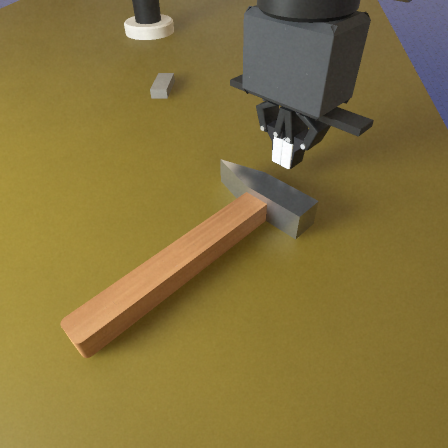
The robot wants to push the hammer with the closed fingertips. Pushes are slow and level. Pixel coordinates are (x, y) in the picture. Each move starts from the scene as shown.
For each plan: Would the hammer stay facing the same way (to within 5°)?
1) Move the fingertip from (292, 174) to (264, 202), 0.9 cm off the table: Yes
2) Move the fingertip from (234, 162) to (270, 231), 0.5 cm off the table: No
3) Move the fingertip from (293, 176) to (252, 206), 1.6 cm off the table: Yes
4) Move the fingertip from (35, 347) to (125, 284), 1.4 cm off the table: Yes
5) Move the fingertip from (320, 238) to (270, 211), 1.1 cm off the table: Yes
